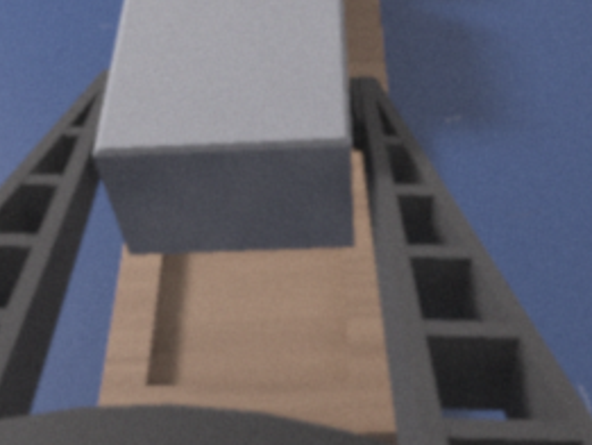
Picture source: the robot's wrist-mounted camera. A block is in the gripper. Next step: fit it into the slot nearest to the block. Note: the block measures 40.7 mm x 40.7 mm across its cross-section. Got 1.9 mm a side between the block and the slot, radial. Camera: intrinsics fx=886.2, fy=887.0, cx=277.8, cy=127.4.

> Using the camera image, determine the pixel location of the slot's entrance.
(250, 294)

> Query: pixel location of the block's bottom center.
(246, 167)

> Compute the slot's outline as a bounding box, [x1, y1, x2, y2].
[145, 214, 349, 386]

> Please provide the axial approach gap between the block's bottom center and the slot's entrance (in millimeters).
46.5 mm

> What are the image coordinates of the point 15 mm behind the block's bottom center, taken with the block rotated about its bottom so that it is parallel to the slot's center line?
(237, 114)

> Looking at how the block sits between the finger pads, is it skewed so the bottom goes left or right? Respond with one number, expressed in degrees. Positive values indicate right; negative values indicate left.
6

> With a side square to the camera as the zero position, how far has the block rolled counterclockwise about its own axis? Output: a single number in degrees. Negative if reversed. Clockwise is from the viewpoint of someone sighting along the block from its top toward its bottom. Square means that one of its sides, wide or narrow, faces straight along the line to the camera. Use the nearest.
-10

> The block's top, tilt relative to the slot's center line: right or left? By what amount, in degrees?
0°
